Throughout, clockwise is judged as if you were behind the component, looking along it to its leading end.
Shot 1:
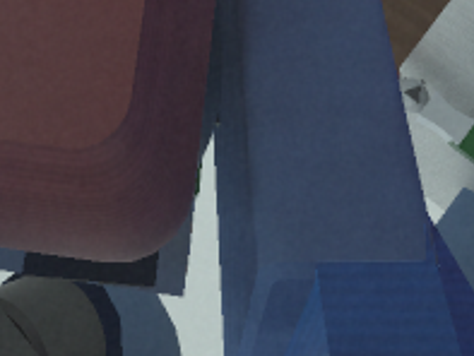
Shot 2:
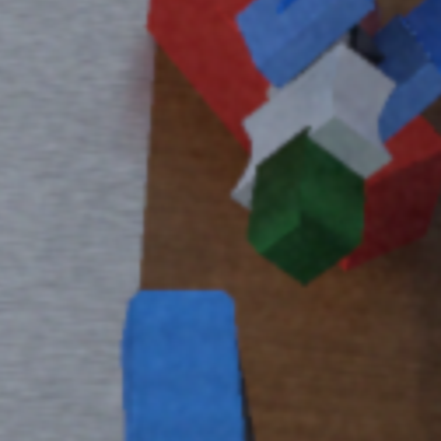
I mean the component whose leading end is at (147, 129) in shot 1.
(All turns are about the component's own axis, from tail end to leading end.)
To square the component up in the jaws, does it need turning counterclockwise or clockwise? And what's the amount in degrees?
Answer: counterclockwise, 7.7°
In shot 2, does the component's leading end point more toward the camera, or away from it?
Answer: toward
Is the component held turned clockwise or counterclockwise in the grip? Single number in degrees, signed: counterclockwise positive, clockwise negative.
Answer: -7.7
